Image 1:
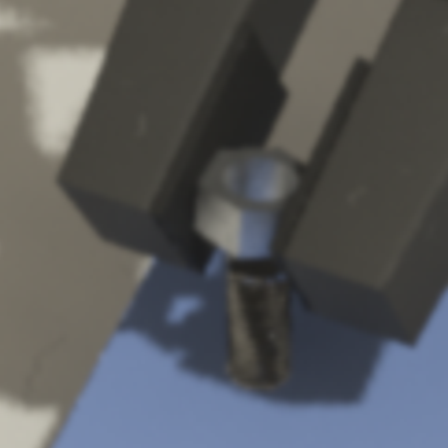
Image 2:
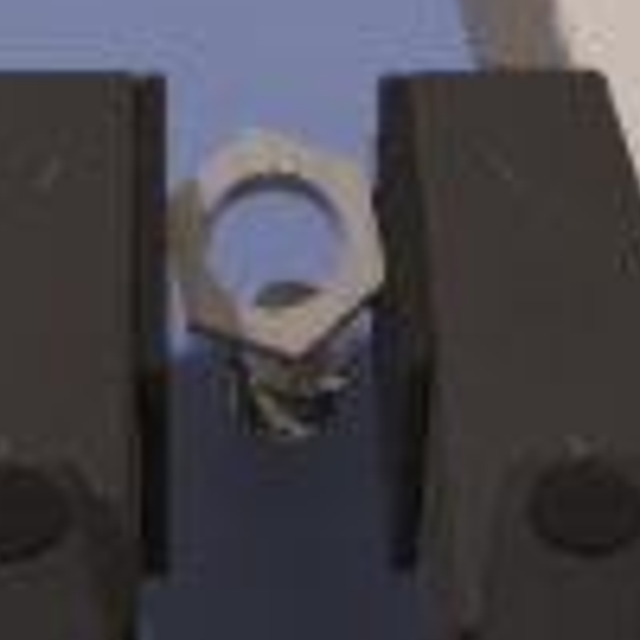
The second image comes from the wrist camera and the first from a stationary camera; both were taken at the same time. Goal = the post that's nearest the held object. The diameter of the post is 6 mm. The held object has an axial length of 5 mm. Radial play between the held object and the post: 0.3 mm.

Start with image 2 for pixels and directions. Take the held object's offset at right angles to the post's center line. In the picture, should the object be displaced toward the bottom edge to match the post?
Yes
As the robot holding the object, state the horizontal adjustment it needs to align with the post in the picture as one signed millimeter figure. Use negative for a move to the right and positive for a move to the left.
-1.1 mm
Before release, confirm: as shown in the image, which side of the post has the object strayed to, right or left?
Left
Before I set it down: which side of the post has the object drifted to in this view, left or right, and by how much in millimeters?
Left, 1.1 millimeters
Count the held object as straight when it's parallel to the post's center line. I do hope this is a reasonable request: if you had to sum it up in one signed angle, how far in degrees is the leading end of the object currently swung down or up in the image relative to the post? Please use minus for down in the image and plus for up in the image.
+5°
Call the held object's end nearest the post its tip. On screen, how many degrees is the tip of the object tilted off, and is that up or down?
5°, up
